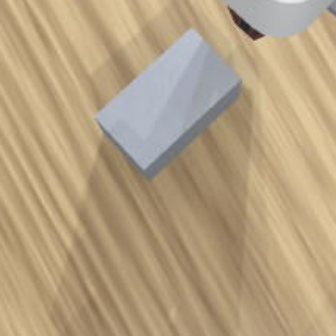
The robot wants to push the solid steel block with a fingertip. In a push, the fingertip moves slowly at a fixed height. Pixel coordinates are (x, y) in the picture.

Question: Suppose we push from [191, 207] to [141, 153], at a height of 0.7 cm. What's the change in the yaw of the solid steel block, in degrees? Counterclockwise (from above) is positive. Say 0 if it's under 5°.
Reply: -35
